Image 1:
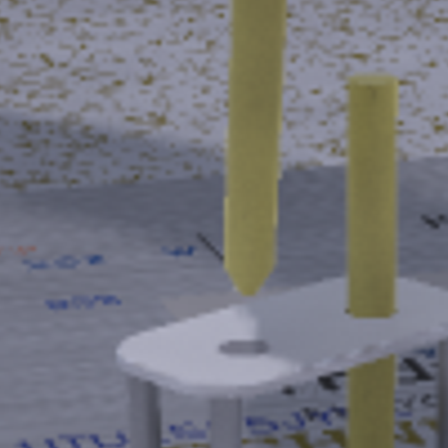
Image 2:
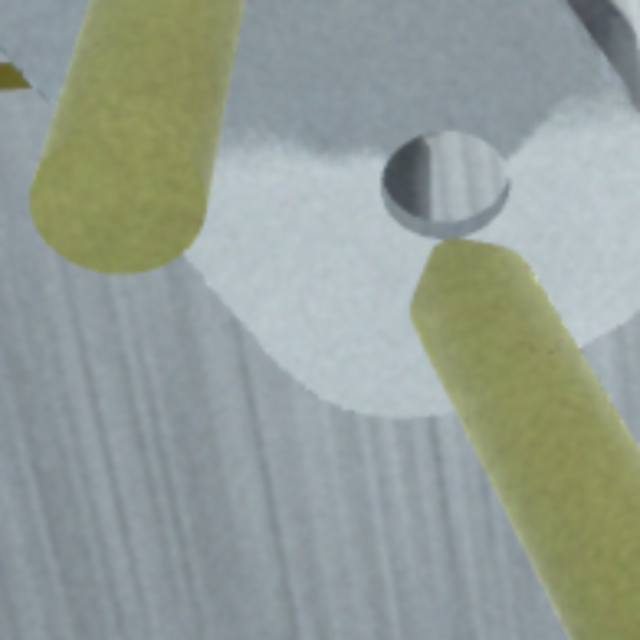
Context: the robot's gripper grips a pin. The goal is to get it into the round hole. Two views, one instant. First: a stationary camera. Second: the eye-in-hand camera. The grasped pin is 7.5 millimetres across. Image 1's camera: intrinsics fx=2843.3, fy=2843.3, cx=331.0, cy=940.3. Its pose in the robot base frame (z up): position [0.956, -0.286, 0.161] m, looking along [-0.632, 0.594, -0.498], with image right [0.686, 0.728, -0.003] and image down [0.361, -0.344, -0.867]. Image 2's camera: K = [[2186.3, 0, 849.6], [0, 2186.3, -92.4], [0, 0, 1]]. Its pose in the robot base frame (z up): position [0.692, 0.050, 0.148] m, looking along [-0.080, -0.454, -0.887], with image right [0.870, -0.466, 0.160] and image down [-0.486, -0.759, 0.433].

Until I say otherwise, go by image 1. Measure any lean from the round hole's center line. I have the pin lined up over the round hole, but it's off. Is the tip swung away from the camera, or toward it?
Away from the camera.
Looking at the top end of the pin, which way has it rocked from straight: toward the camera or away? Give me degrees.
Toward the camera, 17°
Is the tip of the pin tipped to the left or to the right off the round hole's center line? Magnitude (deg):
left, 3 degrees
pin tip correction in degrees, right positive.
3
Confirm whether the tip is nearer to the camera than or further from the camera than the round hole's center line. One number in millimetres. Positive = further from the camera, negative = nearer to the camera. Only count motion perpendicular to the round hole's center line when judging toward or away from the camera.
0
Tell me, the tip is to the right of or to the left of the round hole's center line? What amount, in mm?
right, 1 mm
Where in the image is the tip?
x=247, y=290
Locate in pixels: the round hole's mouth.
x=244, y=348
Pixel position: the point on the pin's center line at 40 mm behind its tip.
x=257, y=40
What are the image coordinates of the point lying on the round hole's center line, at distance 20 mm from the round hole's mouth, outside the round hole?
x=242, y=213
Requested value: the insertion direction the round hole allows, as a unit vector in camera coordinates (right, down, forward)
[0.00, 0.87, 0.50]
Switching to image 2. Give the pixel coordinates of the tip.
x=450, y=257
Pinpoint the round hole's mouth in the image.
x=445, y=185
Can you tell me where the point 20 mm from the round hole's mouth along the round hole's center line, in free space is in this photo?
x=443, y=381
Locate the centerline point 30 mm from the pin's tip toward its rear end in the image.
x=630, y=584
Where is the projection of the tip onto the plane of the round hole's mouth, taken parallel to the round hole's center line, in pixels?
x=450, y=178
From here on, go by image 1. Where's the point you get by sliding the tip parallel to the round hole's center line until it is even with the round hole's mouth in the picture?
x=248, y=348
